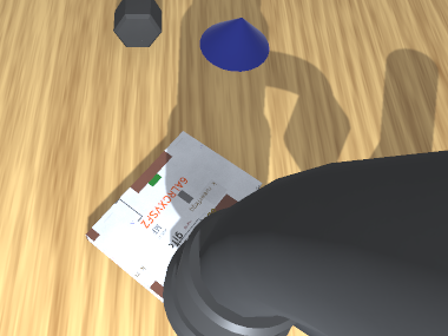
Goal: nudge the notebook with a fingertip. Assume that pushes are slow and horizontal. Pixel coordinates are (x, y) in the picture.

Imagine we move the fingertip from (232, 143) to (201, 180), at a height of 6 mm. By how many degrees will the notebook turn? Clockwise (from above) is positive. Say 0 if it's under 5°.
0
